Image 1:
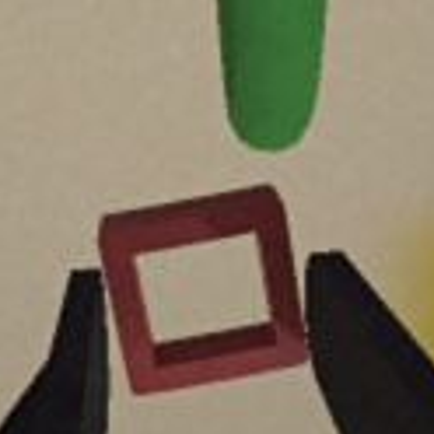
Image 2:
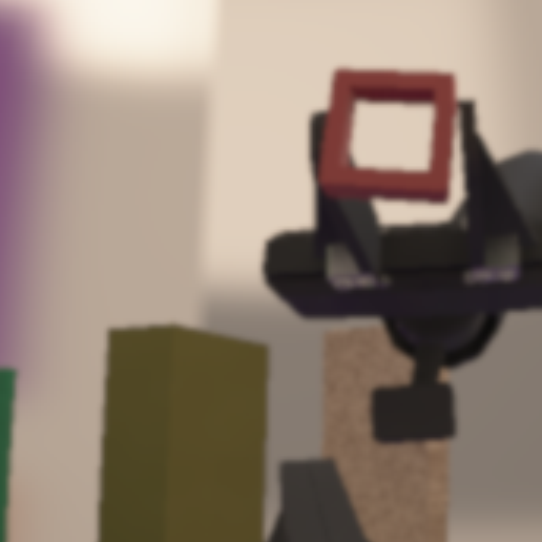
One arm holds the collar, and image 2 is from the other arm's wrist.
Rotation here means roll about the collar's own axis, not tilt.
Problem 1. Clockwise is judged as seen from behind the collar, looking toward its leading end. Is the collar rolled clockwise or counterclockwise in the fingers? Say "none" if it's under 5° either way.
counterclockwise

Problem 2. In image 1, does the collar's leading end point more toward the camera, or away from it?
away

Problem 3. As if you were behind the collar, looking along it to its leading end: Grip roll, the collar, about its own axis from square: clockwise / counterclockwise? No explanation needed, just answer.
counterclockwise
